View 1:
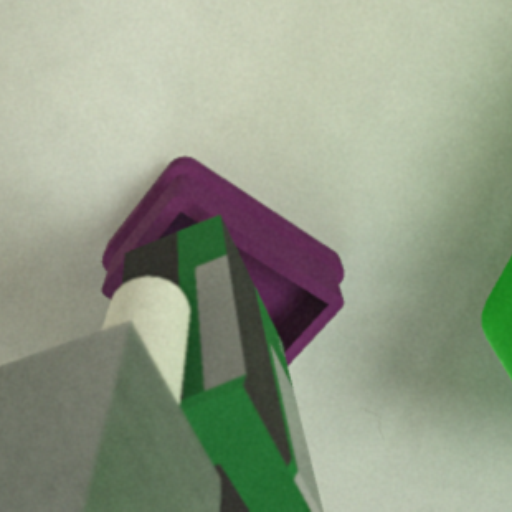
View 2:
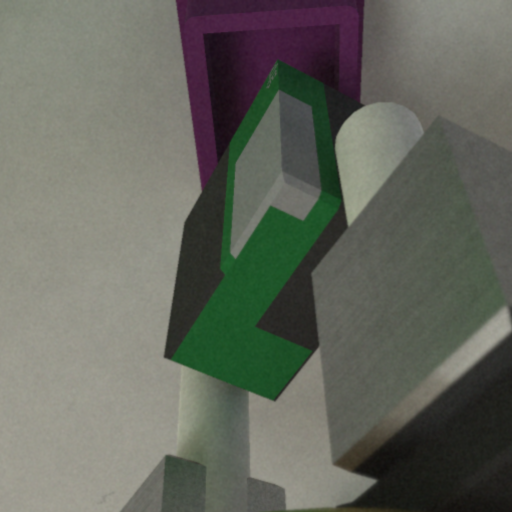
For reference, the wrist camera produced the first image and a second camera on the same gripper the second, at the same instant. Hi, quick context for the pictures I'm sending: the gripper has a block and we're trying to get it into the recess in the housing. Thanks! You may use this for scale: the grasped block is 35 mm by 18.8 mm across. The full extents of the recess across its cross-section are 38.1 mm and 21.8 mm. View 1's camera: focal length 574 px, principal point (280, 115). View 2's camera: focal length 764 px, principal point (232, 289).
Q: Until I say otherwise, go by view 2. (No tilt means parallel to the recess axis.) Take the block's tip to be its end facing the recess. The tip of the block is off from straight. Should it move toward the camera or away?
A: toward
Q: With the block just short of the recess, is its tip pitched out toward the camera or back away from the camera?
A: Back away from the camera
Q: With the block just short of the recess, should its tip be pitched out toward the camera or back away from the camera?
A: Out toward the camera
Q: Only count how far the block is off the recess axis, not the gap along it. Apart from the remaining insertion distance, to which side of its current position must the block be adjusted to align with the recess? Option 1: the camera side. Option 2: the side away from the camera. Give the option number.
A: 1
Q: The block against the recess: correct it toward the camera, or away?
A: toward the camera
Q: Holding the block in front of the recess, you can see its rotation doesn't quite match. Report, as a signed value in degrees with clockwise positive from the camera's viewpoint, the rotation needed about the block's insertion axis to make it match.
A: -31.9 degrees
